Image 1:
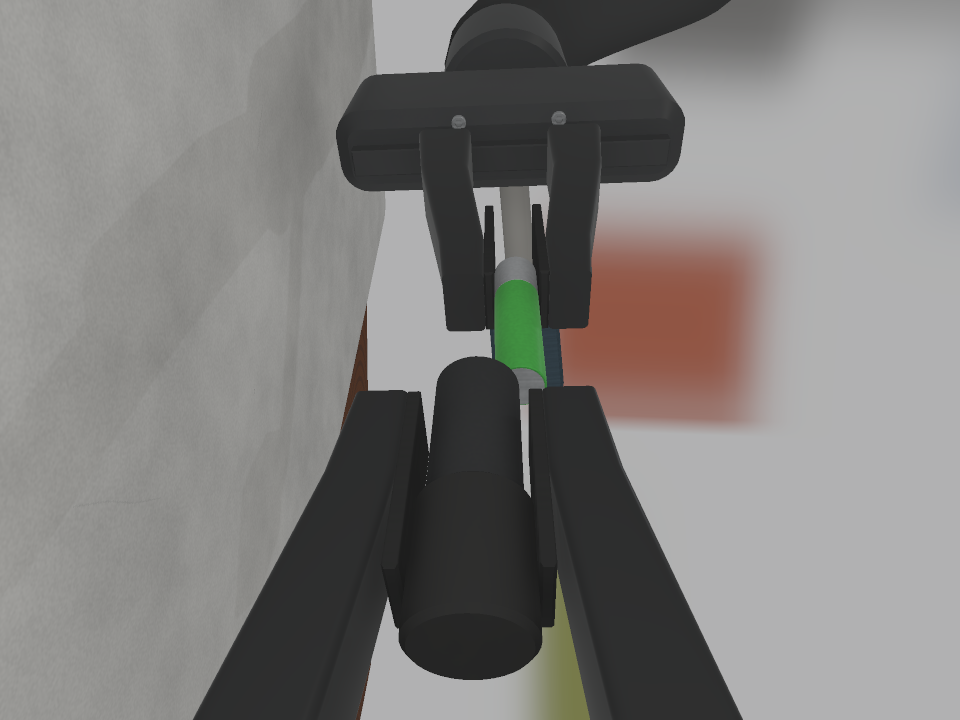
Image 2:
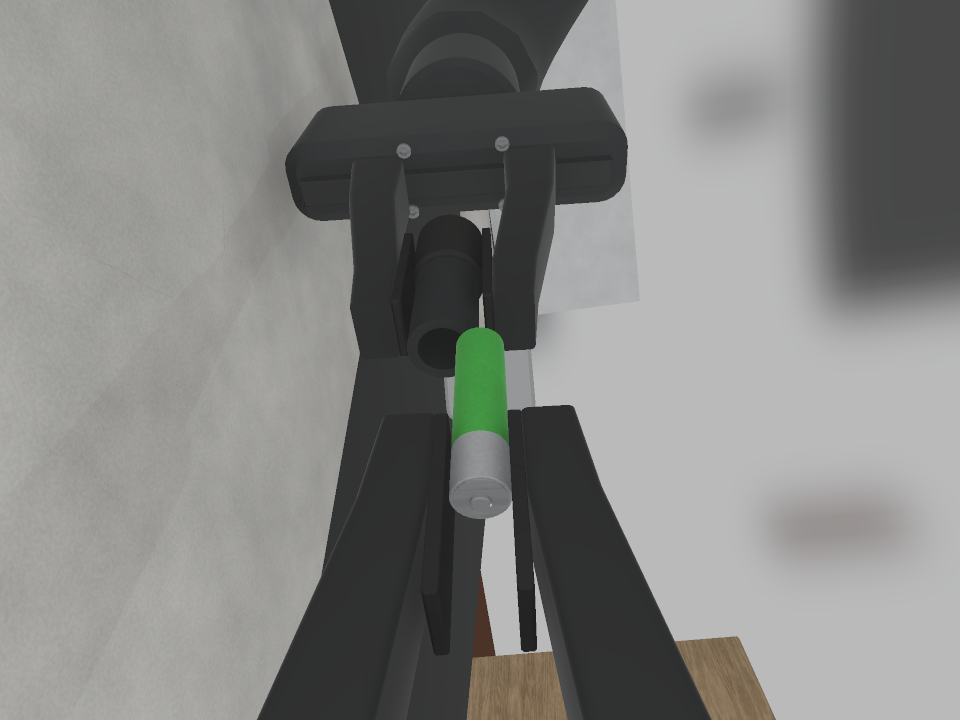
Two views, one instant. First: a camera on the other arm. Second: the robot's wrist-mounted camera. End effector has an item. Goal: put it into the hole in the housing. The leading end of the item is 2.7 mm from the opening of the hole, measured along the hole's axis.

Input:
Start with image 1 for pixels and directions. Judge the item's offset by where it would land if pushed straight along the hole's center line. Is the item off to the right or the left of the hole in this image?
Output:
The right
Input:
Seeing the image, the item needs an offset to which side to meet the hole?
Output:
The left
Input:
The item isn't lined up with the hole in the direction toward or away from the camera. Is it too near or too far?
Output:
Too far
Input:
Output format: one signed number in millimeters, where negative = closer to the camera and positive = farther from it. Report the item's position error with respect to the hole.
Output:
2.0
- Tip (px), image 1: [521, 387]
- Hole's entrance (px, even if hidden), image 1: [477, 388]
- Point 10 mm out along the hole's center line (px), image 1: [478, 357]
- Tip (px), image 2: [480, 346]
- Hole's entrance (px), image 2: [442, 349]
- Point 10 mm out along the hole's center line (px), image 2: [440, 376]
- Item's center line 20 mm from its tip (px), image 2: [480, 405]
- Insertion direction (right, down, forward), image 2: [0.00, -0.59, 0.81]
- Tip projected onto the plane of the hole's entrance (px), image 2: [480, 339]
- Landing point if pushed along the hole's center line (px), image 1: [521, 395]
